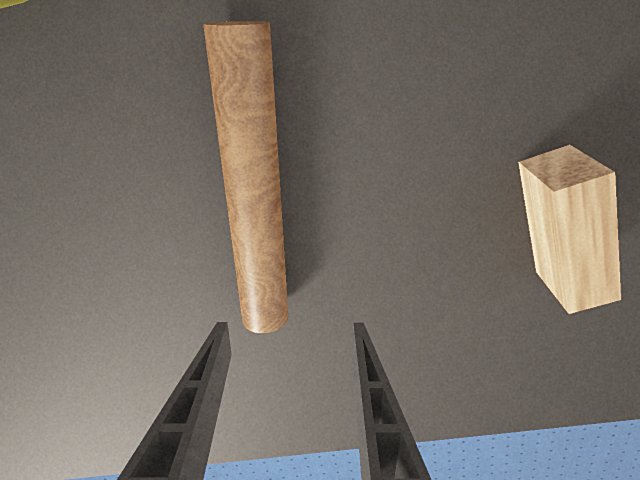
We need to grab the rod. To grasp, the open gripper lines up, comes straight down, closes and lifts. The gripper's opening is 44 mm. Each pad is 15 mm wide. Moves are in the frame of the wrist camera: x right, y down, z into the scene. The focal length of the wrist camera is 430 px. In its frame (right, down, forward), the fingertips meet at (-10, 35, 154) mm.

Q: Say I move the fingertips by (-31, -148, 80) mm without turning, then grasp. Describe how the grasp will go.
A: It's held firmly, and lifts cleanly.

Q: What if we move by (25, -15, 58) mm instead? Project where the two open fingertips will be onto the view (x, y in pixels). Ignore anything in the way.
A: (304, 281) and (393, 281)

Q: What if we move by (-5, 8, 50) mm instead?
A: (241, 330) and (334, 330)

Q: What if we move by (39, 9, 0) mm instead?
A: (338, 363) and (460, 363)

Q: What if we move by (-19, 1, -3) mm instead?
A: (174, 344) and (300, 345)

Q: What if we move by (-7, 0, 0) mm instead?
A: (209, 338) and (332, 339)

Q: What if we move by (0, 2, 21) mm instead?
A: (240, 331) and (348, 331)

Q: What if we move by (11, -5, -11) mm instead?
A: (255, 331) and (387, 332)
